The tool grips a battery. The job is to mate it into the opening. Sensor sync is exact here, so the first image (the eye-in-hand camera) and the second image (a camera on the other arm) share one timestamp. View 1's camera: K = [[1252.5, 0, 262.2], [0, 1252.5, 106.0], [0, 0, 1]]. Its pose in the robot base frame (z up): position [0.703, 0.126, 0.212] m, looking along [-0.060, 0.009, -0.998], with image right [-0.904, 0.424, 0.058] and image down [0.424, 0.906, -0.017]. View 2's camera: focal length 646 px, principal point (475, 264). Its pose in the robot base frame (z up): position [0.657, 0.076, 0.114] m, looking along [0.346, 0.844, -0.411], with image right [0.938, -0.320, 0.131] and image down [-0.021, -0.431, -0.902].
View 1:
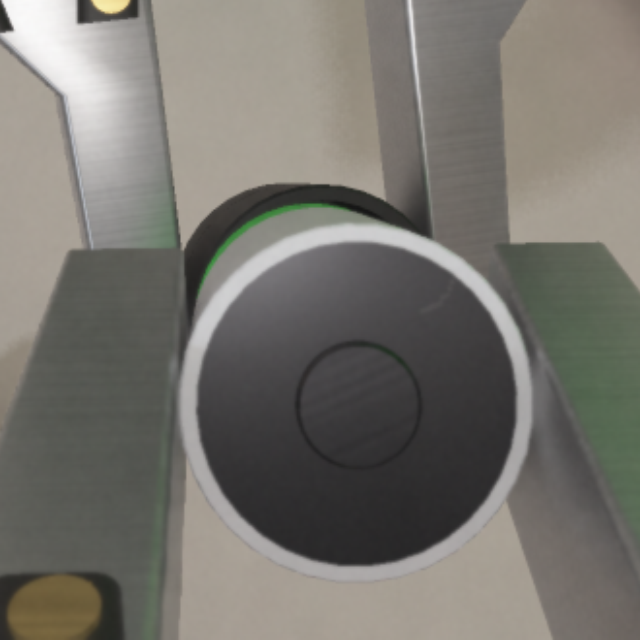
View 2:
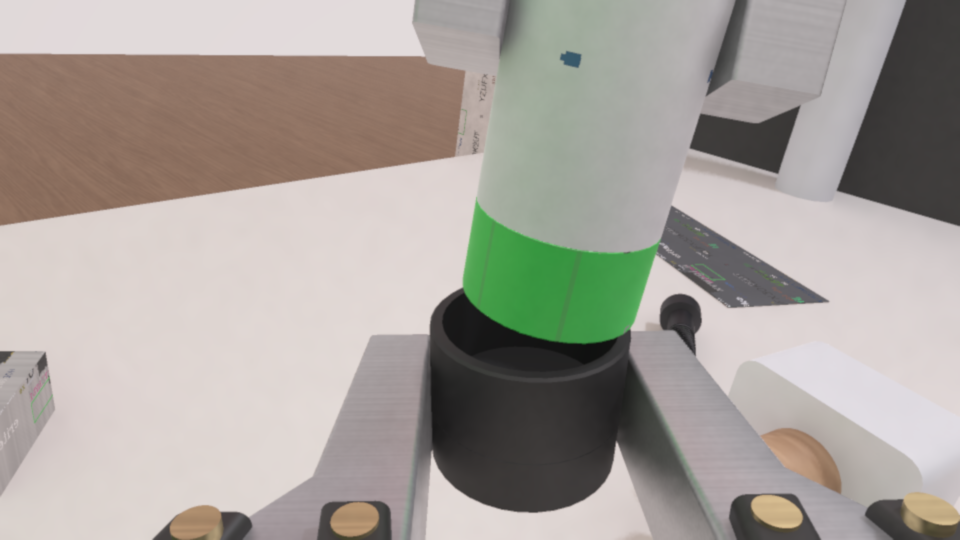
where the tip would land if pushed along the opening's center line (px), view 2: (546, 322)
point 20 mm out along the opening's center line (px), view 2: (537, 196)
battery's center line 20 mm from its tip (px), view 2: (578, 167)
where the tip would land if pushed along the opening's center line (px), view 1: (302, 314)
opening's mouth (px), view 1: (323, 315)
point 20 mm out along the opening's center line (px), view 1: (366, 337)
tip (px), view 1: (310, 319)
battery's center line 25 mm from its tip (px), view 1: (329, 352)
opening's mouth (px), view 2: (529, 320)
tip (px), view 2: (548, 295)
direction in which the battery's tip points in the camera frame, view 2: [-0.16, 0.88, 0.44]
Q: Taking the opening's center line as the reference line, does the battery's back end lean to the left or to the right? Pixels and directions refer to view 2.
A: right
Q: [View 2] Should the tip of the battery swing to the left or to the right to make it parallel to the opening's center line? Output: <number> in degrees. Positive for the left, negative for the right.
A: -8.0
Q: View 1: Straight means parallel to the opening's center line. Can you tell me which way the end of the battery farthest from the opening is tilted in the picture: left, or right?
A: Left
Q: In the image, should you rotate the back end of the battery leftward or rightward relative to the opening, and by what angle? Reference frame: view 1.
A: Rightward, 8.0°
